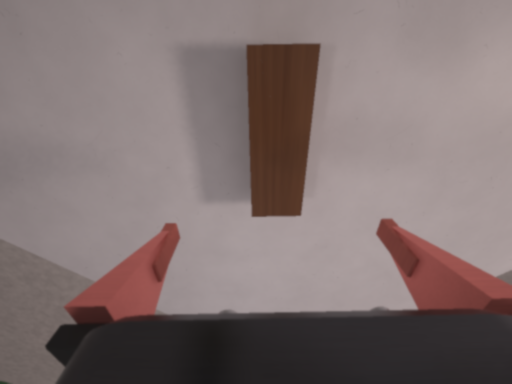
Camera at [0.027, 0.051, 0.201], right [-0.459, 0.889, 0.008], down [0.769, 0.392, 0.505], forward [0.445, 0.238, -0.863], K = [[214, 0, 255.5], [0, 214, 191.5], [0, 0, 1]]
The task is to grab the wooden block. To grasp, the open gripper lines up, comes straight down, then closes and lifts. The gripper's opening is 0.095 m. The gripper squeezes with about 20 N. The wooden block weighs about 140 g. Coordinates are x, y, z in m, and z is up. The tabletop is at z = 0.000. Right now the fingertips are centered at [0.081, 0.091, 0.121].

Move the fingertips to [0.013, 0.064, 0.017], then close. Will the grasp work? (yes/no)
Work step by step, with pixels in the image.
Open fingertips: [213, 57] and [344, 54]
Their height above the table: 0.017 m
Way in: clear.
The fingers overlap it by 0.017 m from their tips.
Width at the pads: 0.047 m
Once gripped, the pads press on it head-on.
Weight: about 140 g
Center of mass: [277, 141], 0.063 m horizontally from the middle of where it's gripped
The pads can hold that.
Answer: yes
